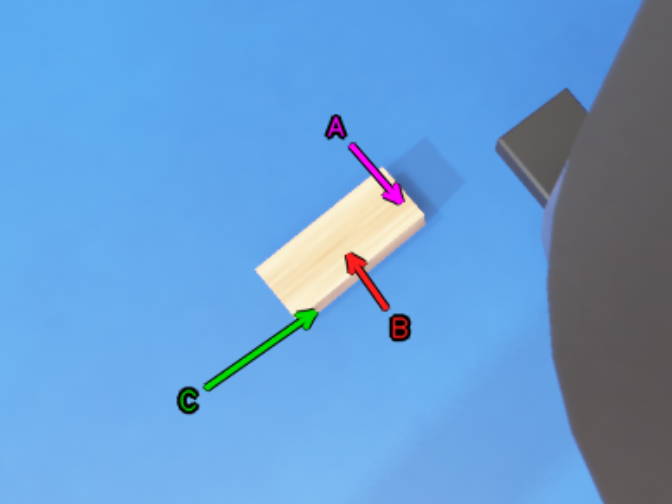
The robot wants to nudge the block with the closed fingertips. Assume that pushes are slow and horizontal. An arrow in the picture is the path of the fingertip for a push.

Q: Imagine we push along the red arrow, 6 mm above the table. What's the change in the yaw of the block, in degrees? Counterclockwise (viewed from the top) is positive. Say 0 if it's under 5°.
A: 0
